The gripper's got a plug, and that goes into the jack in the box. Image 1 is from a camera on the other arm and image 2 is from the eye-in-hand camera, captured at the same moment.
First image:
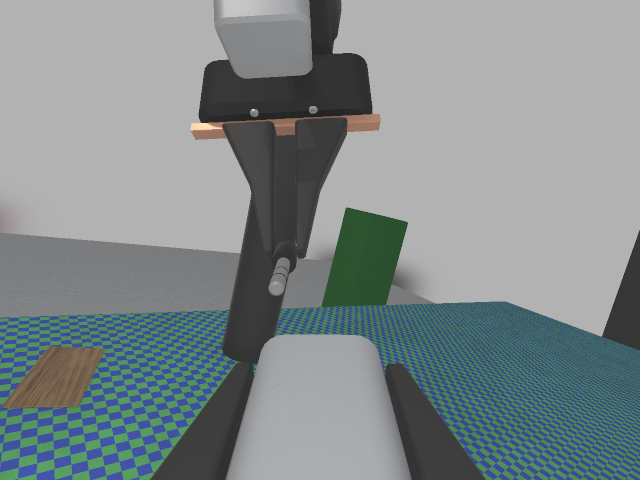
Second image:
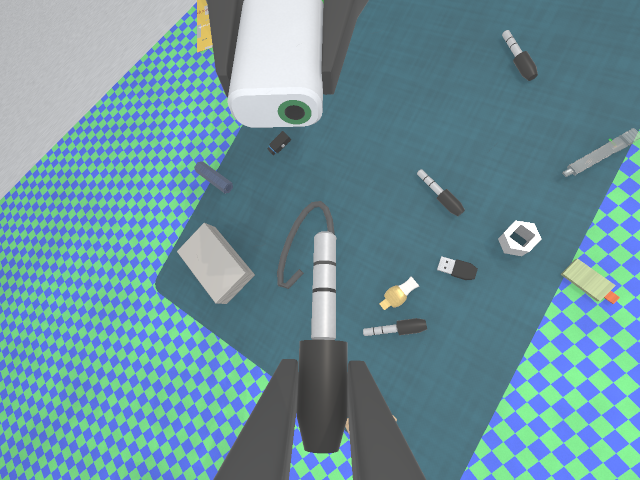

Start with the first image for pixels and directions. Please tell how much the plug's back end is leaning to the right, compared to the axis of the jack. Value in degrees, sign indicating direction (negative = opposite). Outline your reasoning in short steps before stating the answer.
Tip at [276, 289]
50 mm back along its center line: [287, 249]
If it were straight, that would be at [287, 249]
The difference has a component of 0.0 px to the left
At about 1.85 px/mm, that's 0.0 / 1.85 = 0.0 mm
Its back end leans asin(0.0 / 50) = 0° that way
=> 0
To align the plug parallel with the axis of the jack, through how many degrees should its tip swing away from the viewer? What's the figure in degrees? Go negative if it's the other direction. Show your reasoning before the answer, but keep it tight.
Tip at [276, 289]
50 mm back along its center line: [287, 249]
If it were straight, that would be at [287, 249]
The difference has a component of 0.0 px toward the viewer
At about 1.74 px/mm, that's 0.0 / 1.74 = 0.0 mm
Its back end leans asin(0.0 / 50) = 0° that way
=> 0
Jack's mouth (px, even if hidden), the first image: [295, 362]
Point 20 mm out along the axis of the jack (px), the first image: [300, 323]
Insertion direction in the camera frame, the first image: [0.00, 0.29, -0.96]
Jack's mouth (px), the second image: [294, 112]
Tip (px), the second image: [325, 234]
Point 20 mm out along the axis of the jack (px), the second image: [291, 161]
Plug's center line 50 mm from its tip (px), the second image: [321, 430]
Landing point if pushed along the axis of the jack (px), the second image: [327, 111]
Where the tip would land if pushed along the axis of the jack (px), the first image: [255, 361]
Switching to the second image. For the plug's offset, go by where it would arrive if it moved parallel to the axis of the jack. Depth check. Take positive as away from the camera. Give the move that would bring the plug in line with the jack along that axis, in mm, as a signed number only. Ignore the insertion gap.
+1.6
